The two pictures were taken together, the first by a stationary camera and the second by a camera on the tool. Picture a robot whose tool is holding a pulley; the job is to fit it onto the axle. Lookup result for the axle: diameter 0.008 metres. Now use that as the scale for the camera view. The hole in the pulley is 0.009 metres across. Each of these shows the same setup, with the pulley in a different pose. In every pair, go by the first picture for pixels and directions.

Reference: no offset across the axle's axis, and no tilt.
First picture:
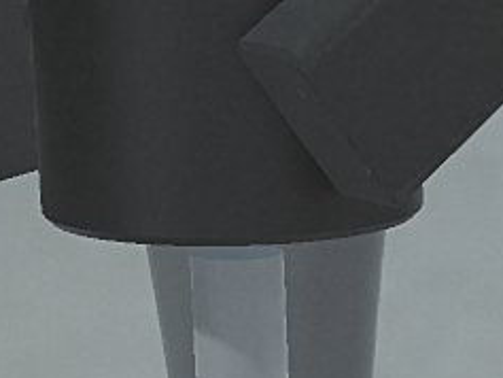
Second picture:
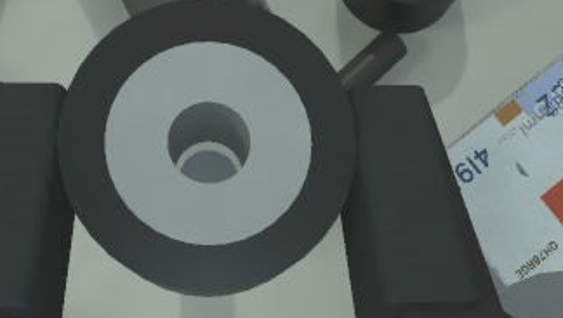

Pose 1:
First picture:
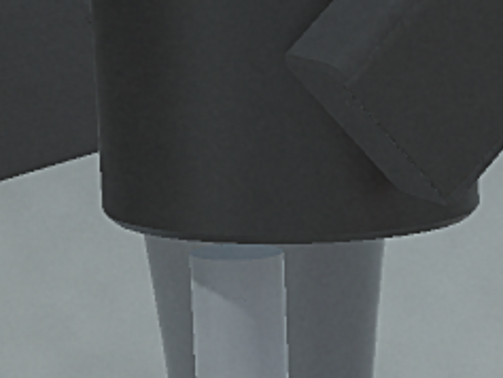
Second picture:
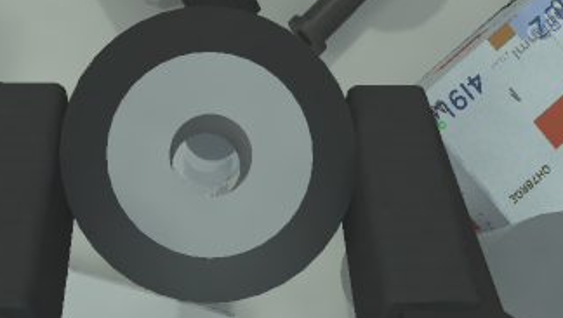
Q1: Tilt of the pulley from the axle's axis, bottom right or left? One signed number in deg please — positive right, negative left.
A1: 0
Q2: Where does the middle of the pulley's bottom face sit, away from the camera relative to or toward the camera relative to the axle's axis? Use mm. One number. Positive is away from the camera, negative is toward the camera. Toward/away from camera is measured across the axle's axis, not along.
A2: 1.3
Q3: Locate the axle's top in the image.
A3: [236, 252]

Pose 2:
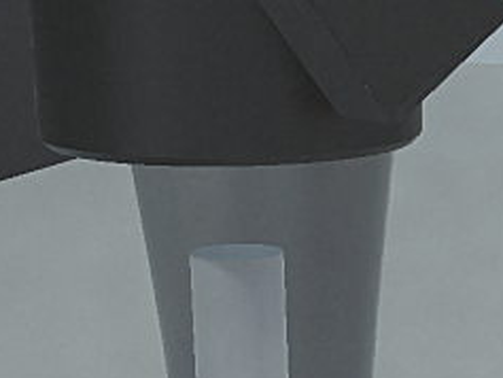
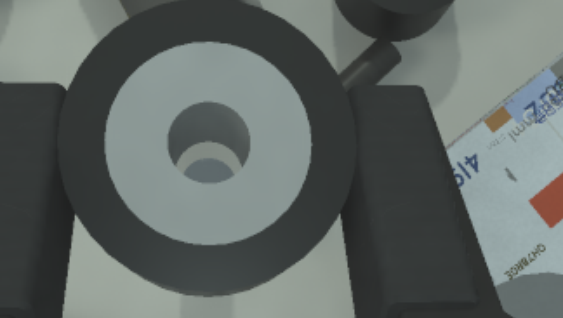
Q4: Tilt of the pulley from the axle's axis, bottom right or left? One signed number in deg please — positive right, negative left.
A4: 0
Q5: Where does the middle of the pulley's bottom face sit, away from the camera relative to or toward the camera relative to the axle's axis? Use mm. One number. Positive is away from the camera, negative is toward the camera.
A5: 0.1
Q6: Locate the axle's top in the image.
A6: [236, 252]

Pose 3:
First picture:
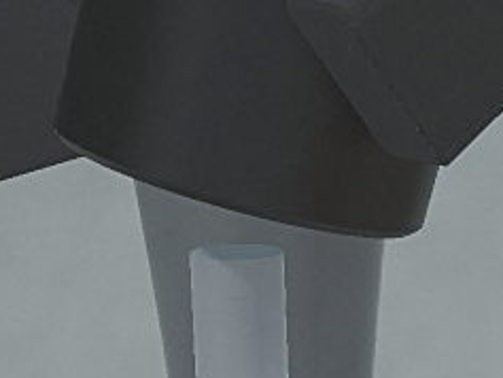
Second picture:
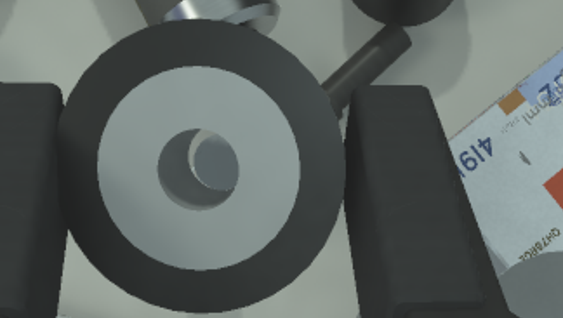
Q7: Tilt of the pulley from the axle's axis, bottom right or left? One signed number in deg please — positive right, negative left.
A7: -17
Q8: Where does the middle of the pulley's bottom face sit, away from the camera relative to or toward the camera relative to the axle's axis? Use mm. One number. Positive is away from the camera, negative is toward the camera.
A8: 0.0
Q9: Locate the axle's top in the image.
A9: [236, 252]

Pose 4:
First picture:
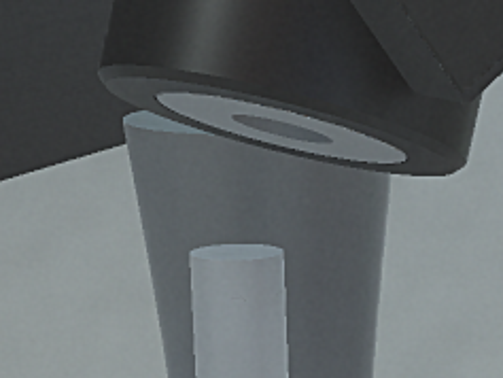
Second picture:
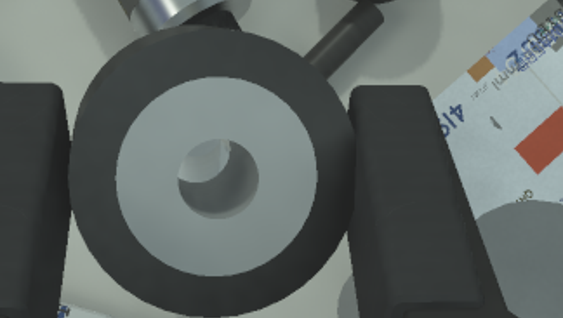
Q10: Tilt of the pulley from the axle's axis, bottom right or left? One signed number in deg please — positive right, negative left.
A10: -15
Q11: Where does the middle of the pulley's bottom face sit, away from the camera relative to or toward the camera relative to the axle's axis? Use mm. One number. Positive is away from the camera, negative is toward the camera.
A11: 2.4
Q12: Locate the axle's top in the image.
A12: [236, 252]
